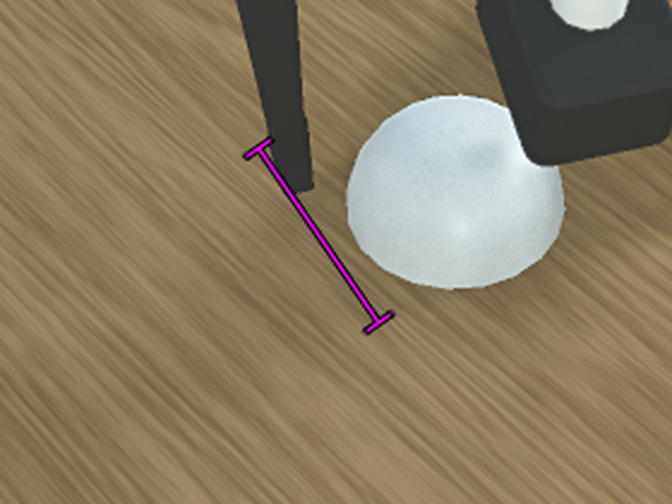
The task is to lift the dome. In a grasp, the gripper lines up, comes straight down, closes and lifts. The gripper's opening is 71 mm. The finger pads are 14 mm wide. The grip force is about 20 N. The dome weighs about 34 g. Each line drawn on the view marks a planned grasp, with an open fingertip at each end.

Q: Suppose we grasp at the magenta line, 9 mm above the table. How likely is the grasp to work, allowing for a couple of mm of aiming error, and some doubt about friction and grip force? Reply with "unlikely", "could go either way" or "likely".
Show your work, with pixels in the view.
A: Open fingertips: (258, 148) and (378, 322)
Way in: clear.
Between the pads: nothing. They close 5 mm to the side of it.
Answer: unlikely
